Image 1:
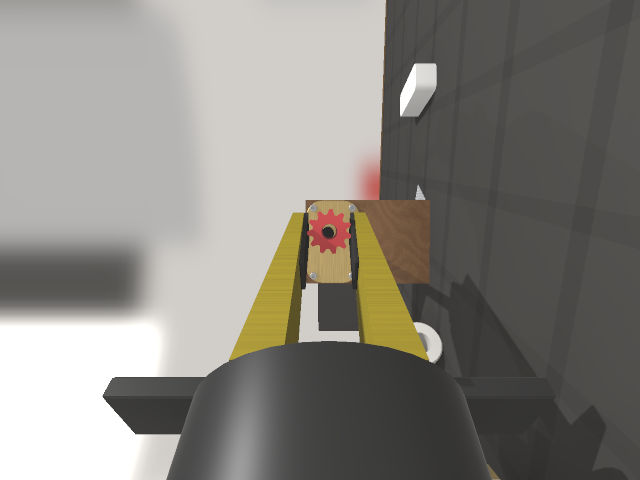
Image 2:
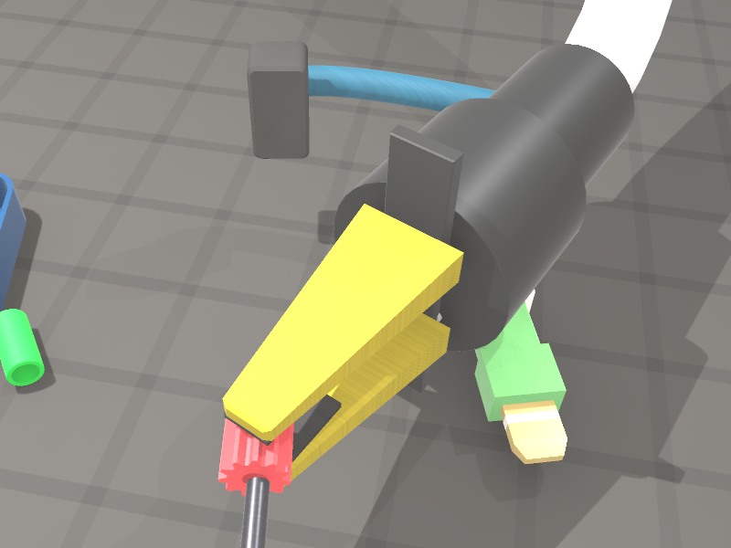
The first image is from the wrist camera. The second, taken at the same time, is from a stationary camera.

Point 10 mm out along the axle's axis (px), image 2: (261, 452)
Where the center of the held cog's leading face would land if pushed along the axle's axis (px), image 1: (329, 230)
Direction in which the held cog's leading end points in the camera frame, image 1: [0.00, -0.04, 1.00]
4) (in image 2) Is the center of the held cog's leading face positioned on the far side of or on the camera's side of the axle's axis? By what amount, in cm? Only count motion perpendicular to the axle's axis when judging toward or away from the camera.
Far side, 0.10 cm
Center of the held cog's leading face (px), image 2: (254, 479)
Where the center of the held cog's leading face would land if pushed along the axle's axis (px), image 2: (254, 484)
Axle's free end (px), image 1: (327, 233)
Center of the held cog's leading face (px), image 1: (329, 230)
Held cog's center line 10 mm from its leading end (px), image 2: (257, 449)
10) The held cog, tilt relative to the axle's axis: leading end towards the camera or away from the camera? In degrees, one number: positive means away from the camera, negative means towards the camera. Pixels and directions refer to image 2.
0
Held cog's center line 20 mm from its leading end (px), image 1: (329, 231)
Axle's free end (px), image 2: (258, 483)
